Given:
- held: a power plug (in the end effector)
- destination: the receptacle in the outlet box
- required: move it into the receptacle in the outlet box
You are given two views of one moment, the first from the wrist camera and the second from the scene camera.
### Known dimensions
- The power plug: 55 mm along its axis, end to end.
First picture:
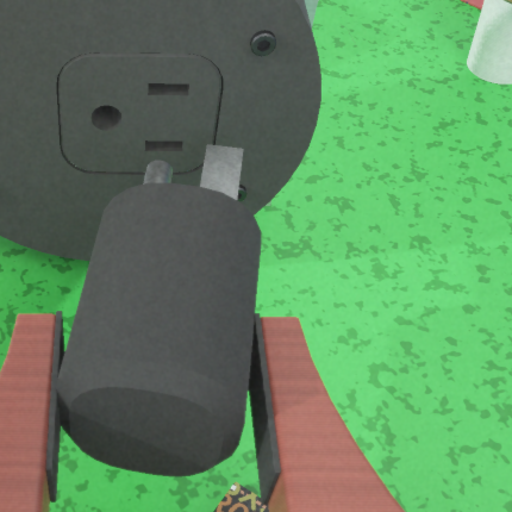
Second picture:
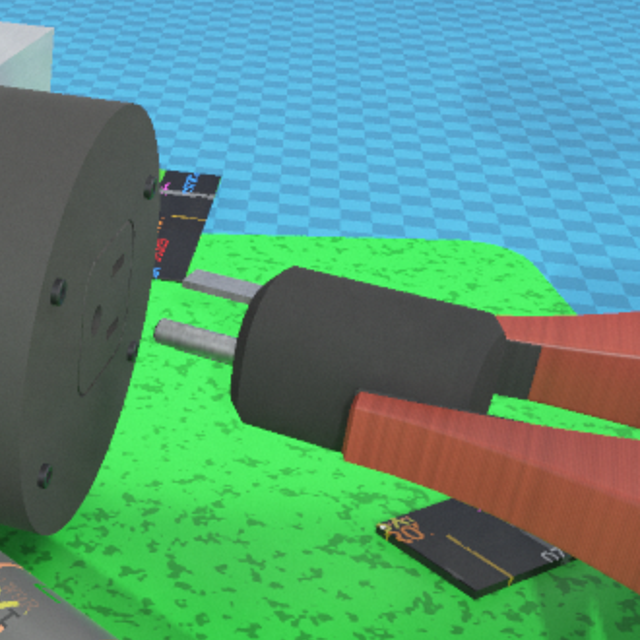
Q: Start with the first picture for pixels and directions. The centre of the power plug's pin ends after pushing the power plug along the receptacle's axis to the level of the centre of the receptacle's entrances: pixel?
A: [189, 137]

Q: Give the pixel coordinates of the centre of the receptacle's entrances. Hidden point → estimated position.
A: [138, 118]

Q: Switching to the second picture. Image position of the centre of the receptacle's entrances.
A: [106, 307]

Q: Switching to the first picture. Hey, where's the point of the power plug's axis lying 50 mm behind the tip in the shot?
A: [150, 405]

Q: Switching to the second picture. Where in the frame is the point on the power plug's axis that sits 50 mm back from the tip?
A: [450, 394]

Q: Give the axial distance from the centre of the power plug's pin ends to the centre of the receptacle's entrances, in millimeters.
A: 9.8 mm

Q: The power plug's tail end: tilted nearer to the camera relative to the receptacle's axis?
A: Yes

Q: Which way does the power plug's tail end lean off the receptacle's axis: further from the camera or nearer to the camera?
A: Nearer

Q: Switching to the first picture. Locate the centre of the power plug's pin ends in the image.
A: [192, 172]

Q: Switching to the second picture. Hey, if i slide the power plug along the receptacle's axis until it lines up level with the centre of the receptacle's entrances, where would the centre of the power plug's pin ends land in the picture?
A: [120, 308]

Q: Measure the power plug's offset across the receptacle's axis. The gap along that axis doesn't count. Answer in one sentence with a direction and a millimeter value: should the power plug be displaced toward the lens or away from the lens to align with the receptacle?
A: It should be displaced 10.7 mm toward the lens.

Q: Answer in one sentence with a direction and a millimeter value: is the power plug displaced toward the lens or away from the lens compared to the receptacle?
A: It is displaced 10.7 mm away from the lens.

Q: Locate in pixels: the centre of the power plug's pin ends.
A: [172, 318]

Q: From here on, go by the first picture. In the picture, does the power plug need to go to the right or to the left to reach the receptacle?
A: It needs to go to the left.
